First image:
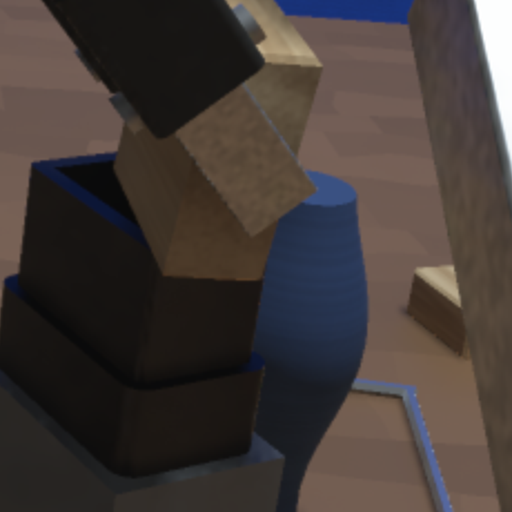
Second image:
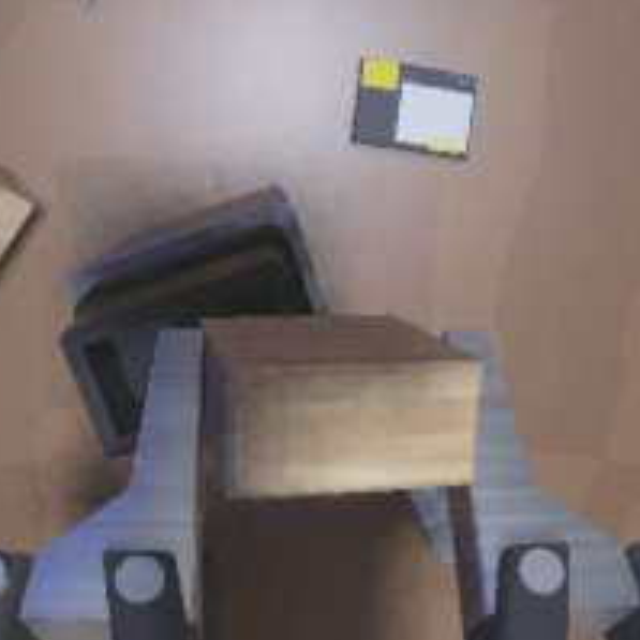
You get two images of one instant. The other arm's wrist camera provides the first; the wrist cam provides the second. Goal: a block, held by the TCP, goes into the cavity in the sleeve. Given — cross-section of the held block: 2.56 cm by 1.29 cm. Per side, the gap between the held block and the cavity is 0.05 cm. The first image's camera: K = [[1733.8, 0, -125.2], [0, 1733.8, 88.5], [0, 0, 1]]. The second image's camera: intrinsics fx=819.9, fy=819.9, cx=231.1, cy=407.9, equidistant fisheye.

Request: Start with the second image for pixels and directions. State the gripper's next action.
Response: Swing the block's tail end 8 degrees left and 3 degrees down in the image, pivoting on its leading end. Twist it 19 degrees counterclockwise, as seen from its tail end. Move the block 14.1 mm left and 0.6 mm down in the image. Then slide it straight in.
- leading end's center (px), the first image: [182, 226]
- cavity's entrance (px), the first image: [147, 197]
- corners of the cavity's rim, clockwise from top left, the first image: [53, 167], [134, 157], [246, 230], [161, 243]
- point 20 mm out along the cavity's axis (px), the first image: [166, 61]
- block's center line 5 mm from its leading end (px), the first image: [191, 193]
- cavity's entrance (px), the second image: [190, 362]
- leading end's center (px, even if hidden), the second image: [296, 363]
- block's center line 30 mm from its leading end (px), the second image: [355, 427]
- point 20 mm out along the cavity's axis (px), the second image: [177, 408]
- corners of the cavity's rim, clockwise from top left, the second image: [81, 346], [267, 282], [300, 379], [118, 438]
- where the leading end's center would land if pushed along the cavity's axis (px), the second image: [295, 359]
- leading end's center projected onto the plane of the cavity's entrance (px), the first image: [180, 241]

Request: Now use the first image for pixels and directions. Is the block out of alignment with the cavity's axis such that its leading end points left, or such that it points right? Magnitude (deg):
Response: left, 5 degrees

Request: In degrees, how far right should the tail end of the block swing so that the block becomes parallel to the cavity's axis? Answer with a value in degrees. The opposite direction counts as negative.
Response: -5
